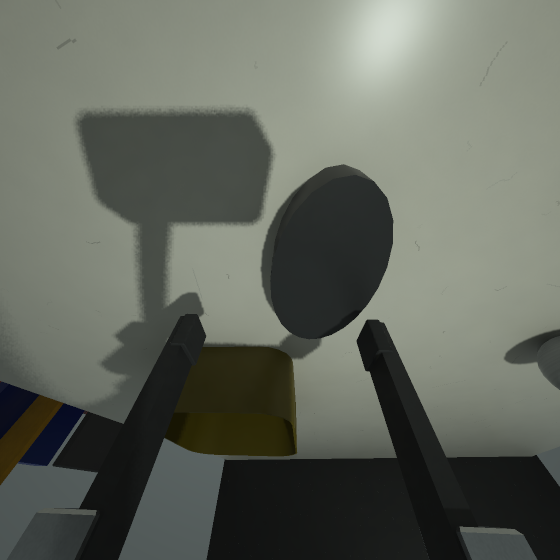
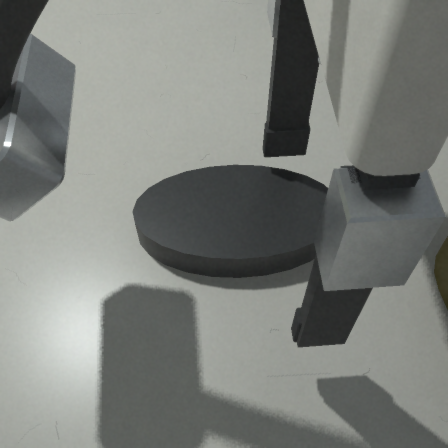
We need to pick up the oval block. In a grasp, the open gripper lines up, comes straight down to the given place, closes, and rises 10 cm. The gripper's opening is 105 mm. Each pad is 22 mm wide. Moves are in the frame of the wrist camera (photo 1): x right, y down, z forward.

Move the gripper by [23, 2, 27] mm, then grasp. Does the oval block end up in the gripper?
Yes

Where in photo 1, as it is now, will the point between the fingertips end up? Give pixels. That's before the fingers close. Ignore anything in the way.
[310, 322]

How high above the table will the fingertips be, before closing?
13 mm
